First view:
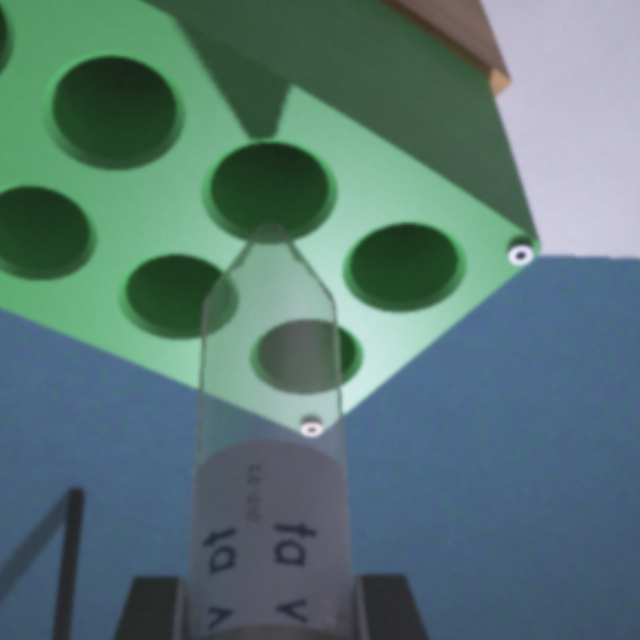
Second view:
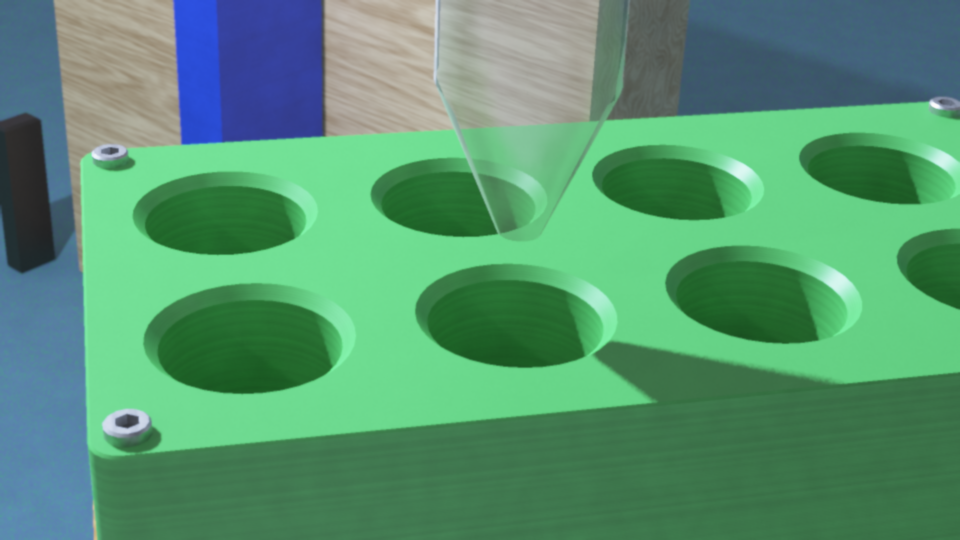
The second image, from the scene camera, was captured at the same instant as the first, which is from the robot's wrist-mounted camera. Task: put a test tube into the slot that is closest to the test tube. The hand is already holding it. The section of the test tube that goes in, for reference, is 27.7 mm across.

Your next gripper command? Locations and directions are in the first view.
It's lined up and straight, so guide it straight in.
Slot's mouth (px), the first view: (269, 194)
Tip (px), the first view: (270, 234)
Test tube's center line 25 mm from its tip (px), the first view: (270, 314)
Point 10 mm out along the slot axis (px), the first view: (269, 221)
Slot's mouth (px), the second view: (516, 312)
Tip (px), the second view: (519, 231)
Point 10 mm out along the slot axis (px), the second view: (519, 257)
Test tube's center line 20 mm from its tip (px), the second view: (526, 111)
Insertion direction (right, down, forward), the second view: [-0.04, 0.87, 0.48]
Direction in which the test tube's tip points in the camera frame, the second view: [-0.04, 0.88, 0.48]
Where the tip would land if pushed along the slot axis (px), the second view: (514, 312)
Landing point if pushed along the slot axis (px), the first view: (270, 194)
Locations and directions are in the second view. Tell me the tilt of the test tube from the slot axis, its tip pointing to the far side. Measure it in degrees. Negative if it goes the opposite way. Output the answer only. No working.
-1
